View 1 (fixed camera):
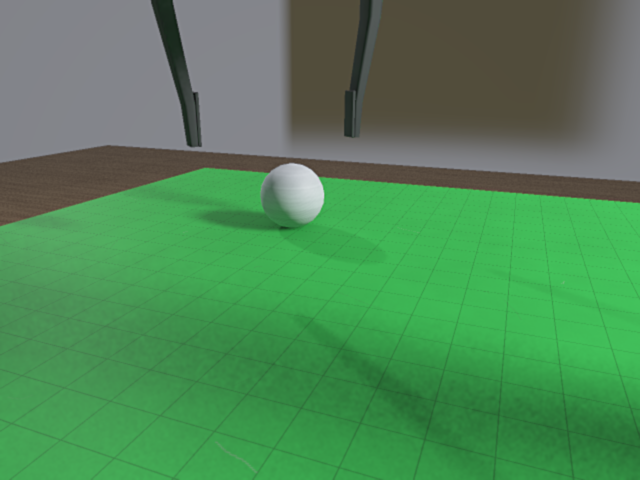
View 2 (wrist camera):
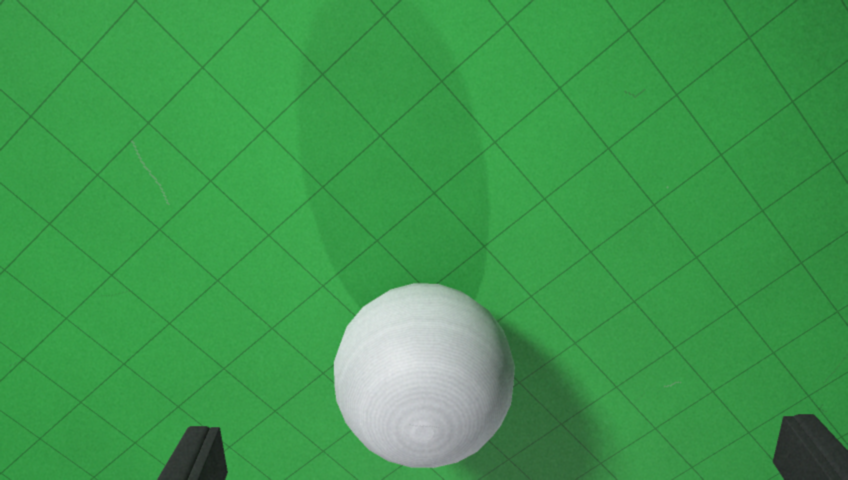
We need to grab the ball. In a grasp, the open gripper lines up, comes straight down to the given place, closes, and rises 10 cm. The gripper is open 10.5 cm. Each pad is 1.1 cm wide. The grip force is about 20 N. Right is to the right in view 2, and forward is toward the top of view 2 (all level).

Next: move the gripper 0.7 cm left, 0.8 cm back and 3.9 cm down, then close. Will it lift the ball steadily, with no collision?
Yes

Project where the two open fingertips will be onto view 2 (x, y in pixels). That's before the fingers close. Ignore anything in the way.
(242, 366) and (668, 358)

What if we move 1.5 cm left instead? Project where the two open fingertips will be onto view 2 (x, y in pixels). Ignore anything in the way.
(145, 449) and (697, 438)

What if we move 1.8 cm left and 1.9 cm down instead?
(165, 389) and (652, 379)

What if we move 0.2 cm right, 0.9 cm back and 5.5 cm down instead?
(288, 336) and (678, 328)
